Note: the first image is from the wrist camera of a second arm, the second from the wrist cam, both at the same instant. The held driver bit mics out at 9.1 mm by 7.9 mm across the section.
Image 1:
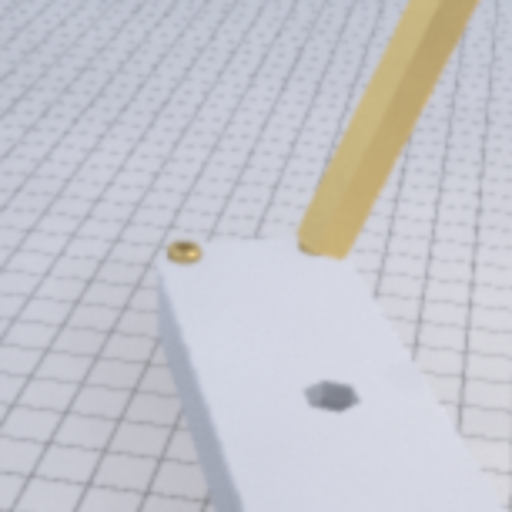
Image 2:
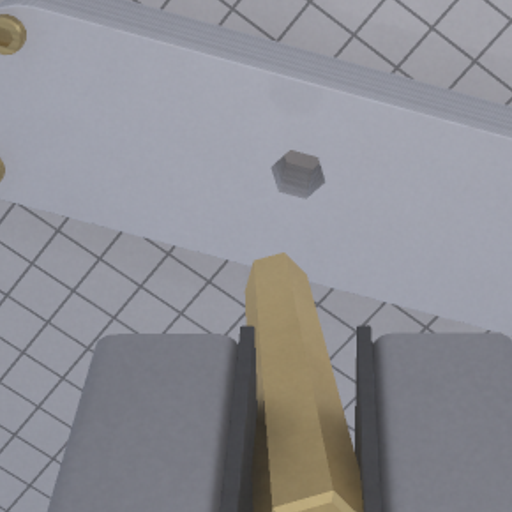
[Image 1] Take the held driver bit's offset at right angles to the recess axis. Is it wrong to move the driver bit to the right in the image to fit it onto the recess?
No
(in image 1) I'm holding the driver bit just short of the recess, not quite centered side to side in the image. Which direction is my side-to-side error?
Leftward.
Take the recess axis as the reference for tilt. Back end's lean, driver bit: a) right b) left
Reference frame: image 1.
a
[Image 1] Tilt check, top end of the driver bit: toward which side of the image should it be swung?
Left
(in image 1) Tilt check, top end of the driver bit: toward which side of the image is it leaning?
Right
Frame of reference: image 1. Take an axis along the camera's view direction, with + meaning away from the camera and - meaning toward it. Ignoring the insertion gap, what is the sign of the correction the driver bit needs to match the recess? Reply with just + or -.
+
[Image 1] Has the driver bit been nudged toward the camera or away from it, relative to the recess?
Toward it
